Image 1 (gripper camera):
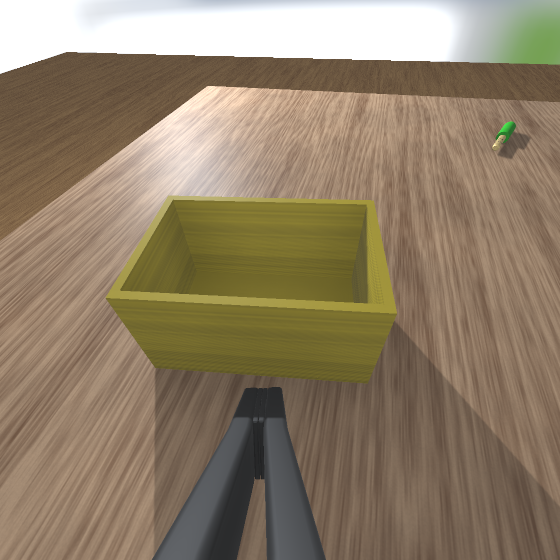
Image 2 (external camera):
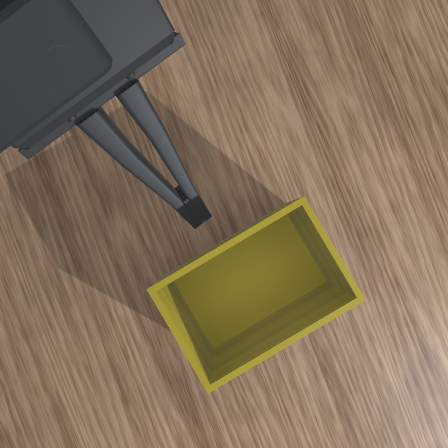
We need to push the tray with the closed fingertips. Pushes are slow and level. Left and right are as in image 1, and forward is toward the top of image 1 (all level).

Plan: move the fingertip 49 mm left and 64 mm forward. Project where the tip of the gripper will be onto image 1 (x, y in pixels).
(180, 293)

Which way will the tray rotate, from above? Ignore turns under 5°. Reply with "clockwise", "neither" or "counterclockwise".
clockwise

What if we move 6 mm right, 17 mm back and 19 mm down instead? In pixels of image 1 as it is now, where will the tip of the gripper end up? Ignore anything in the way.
(281, 469)

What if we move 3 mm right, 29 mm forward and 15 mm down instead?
(273, 364)

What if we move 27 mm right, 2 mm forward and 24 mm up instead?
(335, 380)

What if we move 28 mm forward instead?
(266, 350)
